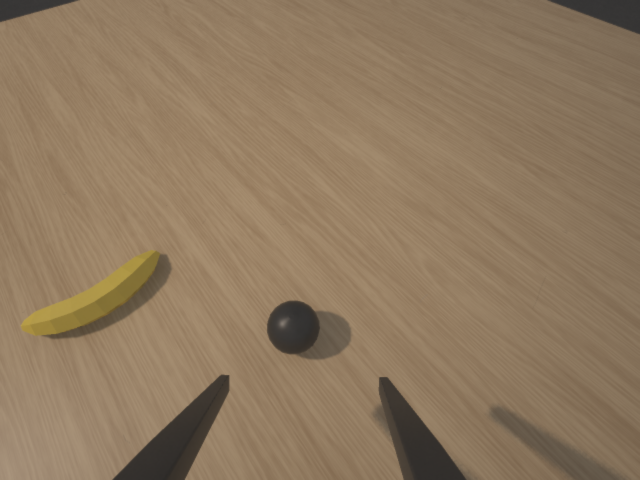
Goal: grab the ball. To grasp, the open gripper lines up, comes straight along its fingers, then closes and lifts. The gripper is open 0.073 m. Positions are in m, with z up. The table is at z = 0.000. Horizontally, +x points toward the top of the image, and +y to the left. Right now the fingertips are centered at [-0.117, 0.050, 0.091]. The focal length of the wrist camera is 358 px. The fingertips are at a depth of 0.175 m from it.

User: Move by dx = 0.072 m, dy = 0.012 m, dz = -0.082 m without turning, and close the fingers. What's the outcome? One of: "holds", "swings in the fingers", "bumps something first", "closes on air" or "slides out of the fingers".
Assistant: holds

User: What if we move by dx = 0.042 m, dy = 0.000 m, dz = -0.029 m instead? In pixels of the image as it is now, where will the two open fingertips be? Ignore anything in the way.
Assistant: [249, 323] and [366, 324]

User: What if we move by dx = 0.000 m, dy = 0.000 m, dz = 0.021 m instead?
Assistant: [219, 370] and [385, 372]

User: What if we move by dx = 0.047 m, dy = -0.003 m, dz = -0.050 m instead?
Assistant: [259, 328] and [367, 329]

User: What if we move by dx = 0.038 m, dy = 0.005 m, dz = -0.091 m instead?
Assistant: [255, 359] and [352, 360]
